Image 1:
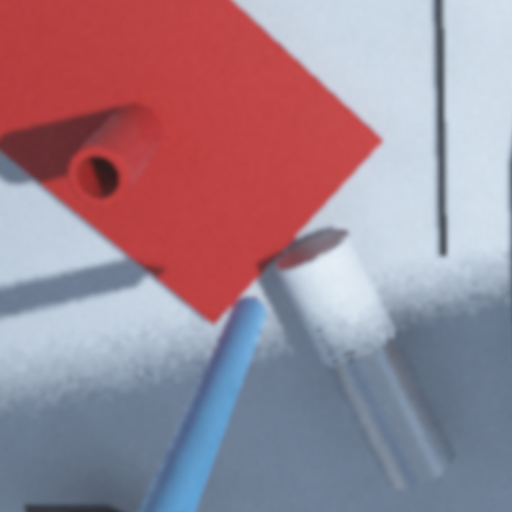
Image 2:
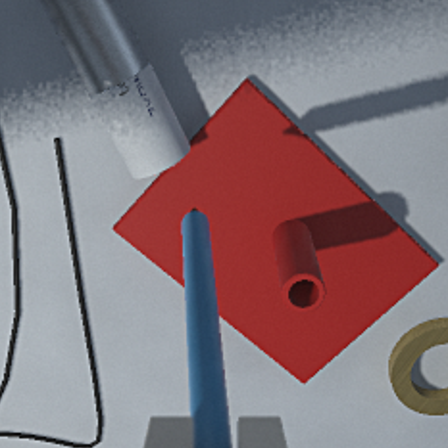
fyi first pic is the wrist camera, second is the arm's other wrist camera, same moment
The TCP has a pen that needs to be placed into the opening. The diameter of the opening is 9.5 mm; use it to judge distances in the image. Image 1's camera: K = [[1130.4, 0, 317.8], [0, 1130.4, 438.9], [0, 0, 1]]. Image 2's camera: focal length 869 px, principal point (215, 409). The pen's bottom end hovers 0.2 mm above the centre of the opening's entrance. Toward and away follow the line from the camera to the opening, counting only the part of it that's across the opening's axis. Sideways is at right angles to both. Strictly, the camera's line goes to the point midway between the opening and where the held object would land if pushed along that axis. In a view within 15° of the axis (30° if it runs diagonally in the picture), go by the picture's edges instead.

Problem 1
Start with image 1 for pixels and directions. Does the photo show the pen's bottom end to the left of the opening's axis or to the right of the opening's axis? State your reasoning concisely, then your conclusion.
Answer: Leading end at (255, 297), opening at (98, 177)
Gap along the axis ≈ 0.2 mm
Pushed straight in, it lands at (255, 297)
Its miss has a component of 193.9 px to the right
Scale that way ≈ 4.63 px/mm
Offset = 193.9 / 4.63 = 41.9 mm
Answer: Right
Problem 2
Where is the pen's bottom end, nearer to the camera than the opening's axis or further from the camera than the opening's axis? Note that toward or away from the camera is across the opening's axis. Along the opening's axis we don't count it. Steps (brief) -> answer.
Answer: Image 1: leading end at (255, 297), opening at (98, 177)
Image 2: leading end at (194, 208), opening at (303, 293)
Let g be the gap along the axis, d the offset away from image 1's camera, and s the offset to the right in image 1
s ≈ 41.9 mm
In image 1 it looks -2.1 mm out along the axis: 0.34 g + 0.91 d - 0.23 s = -2.1
In image 2 it looks -30.8 mm out along the axis: 0.45 g - 0.65 d - 0.61 s = -30.8
Solving: g = 0.2 mm, d = 8.2 mm
Answer: Further
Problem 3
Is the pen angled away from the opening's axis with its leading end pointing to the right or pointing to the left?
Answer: Right
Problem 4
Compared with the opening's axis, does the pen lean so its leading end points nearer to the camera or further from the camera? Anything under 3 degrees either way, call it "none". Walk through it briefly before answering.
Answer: If it were straight, the pen would be seen about 22° from end-on
It's seen about 20° from end-on
Its tail end leans 22 - 20 = 2° nearer to the camera, so its leading end points further from the camera
Answer: none
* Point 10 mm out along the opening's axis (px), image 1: (87, 190)
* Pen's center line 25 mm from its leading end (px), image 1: (239, 336)
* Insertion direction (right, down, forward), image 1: [0.05, -0.47, 0.88]
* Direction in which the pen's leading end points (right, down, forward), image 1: [0.08, -0.43, 0.90]
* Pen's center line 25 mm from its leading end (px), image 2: (197, 246)
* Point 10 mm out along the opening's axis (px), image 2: (307, 309)
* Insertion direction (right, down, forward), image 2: [-0.01, -0.56, 0.83]
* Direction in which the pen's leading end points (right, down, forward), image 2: [-0.05, -0.59, 0.81]
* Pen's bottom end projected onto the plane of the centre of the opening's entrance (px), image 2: (194, 208)
